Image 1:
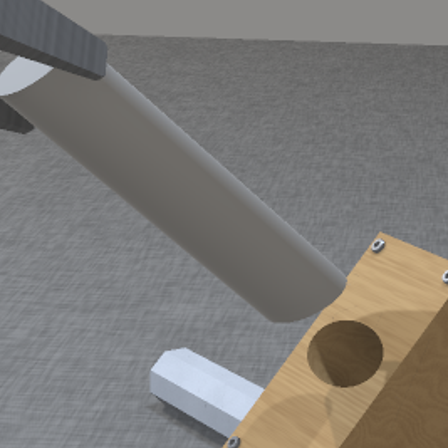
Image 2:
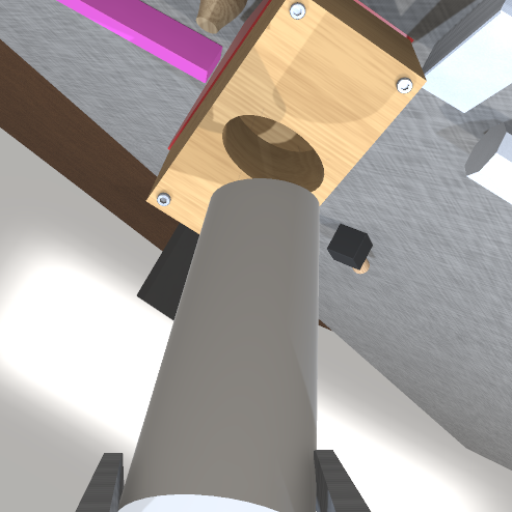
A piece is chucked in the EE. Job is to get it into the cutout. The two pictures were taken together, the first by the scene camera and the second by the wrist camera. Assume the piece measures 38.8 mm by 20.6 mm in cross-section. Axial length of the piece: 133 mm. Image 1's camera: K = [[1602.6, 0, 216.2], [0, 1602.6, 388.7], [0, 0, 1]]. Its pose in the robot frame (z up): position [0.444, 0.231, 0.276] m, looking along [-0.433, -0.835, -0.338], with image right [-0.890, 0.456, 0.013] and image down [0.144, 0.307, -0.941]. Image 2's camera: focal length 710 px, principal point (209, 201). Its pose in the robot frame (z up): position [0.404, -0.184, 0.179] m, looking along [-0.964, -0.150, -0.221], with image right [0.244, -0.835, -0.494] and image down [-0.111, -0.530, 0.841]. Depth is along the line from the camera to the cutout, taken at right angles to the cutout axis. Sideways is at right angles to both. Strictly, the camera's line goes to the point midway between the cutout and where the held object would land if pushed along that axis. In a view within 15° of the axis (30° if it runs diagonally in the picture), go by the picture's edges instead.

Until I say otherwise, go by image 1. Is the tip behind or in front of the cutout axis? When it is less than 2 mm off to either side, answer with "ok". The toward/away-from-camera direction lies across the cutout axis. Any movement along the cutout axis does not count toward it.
behind

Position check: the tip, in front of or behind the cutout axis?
behind

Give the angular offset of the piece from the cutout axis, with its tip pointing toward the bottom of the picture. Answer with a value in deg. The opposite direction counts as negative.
0

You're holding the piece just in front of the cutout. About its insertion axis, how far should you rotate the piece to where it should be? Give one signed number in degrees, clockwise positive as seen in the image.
+34°

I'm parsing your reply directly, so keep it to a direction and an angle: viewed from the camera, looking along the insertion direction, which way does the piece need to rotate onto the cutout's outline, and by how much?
clockwise 34°
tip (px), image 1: (304, 296)
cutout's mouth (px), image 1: (344, 353)
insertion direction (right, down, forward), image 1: [0.67, 0.51, 0.55]
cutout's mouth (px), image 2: (273, 155)
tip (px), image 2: (264, 204)
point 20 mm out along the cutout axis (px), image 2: (270, 178)
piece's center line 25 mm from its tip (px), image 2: (258, 241)
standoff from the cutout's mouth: 26.5 mm
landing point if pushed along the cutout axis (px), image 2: (269, 172)
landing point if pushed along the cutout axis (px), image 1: (351, 335)
